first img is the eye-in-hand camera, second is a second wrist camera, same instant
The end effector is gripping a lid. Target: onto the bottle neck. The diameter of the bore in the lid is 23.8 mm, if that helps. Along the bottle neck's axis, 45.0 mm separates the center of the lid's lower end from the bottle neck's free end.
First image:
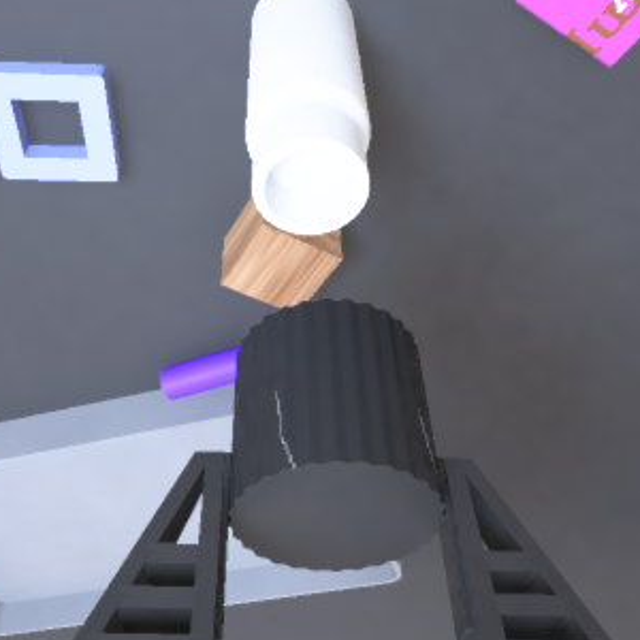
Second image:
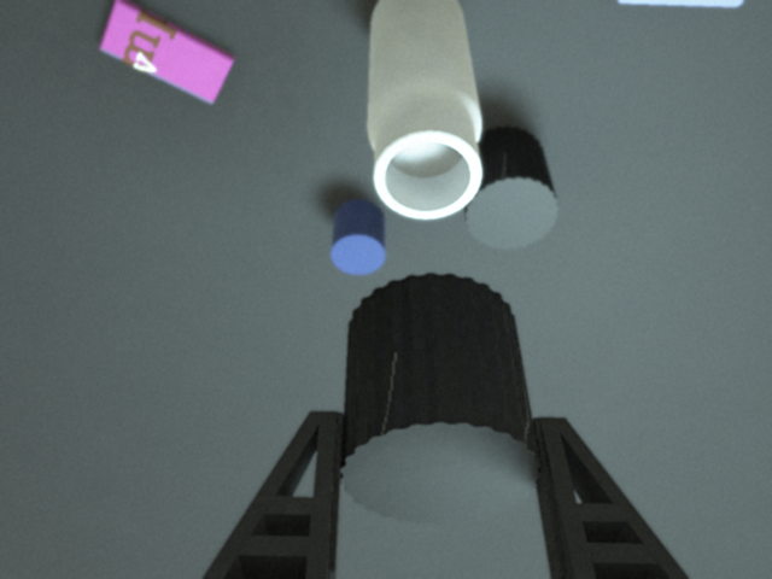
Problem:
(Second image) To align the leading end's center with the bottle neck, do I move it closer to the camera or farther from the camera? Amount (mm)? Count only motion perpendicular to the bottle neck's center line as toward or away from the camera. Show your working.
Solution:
The second image: leading end at [431, 332], bottle neck at [427, 178]
The first image: leading end at [326, 363], bottle neck at [310, 190]
Let g be the gap along the axis, d the offset away from the second image's camera, and s the offset to the right in the second image
s ≈ -1.1 mm
In the second image it looks 26.2 mm out along the axis: 0.6 g + 0.8 d = 26.2
In the first image it looks 27.2 mm out along the axis: 0.59 g - 0.81 d + 0.01 s = 27.2
Solving: g = 44.9 mm, d = -0.9 mm
Answer: farther, 0.9 mm

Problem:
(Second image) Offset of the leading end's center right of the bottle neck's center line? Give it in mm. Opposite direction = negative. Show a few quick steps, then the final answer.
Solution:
Leading end at [431, 332], bottle neck at [427, 178]
Gap along the axis ≈ 45.0 mm
Pushed straight on, it lands at [422, 175]
Its miss has a component of 5.2 px left
Scale that way ≈ 4.61 px/mm
Offset = 5.2 / 4.61 = 1.1 mm
Answer: -1.1

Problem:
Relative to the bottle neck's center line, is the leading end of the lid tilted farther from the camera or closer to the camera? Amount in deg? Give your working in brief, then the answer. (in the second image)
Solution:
Leading end at [431, 332]
20 mm back along its center line: [437, 431]
If it were straight, that would be at [437, 431]
The difference has a component of 0.0 px closer to the camera
At about 3.62 px/mm, that's 0.0 / 3.62 = 0.0 mm
Its back end leans asin(0.0 / 20) = 0° that way
Answer: 0°
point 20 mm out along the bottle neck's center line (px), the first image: [314, 256]
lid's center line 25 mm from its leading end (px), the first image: [335, 502]
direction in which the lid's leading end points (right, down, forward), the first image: [0.00, -0.72, 0.70]
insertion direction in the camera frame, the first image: [0.00, -0.72, 0.70]
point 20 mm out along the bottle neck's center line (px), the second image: [431, 239]
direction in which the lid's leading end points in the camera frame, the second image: [0.00, -0.72, 0.70]
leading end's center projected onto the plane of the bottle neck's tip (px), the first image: [316, 193]
